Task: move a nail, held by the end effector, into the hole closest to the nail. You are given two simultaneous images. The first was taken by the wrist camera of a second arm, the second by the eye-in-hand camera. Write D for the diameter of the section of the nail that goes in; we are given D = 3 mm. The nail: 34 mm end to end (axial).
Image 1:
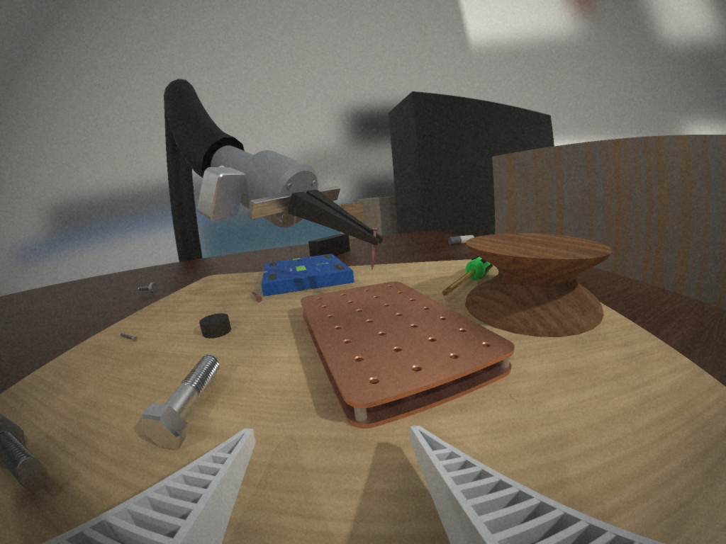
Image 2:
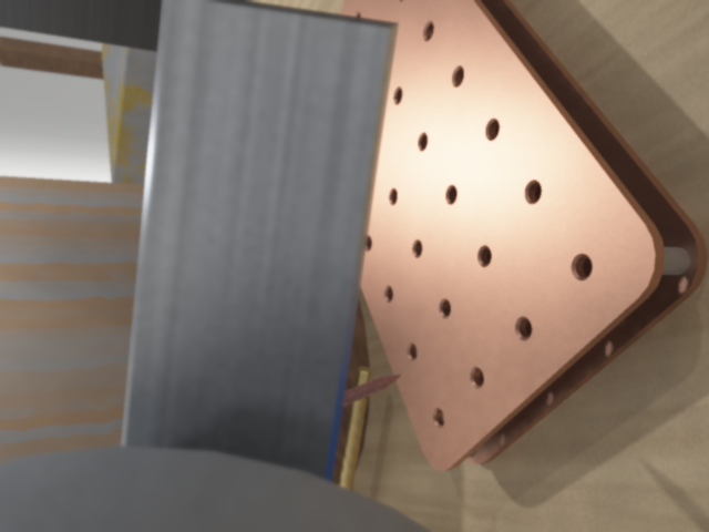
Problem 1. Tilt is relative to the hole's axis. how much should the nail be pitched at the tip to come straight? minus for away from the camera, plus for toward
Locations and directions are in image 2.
-6.3°
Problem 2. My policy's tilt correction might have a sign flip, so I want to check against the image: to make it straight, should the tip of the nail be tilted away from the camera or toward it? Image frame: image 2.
The tip should be tilted away from the camera.
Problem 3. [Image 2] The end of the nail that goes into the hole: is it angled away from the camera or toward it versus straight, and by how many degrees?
Toward the camera, 6.3°
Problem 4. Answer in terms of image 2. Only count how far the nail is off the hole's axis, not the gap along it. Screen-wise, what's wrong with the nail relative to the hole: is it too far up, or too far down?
It's too far up on the screen.
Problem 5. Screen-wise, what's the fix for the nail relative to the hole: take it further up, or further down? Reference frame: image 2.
Take it further down on the screen.
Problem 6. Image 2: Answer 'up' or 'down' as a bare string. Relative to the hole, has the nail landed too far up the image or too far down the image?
up
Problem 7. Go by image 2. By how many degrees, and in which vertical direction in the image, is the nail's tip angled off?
15.7° up
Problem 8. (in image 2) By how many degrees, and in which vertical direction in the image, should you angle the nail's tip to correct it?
15.7° down
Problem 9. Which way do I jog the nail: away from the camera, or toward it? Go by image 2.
toward
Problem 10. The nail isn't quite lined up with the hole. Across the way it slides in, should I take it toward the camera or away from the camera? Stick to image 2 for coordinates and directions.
toward
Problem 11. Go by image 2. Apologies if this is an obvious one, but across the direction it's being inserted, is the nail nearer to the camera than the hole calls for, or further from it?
further
